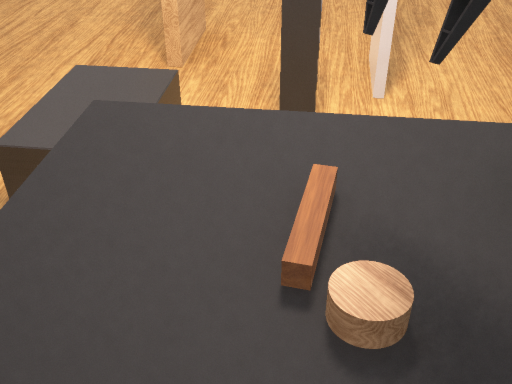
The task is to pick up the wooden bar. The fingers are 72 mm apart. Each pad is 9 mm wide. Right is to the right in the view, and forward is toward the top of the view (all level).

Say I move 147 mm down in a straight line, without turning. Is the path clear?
No
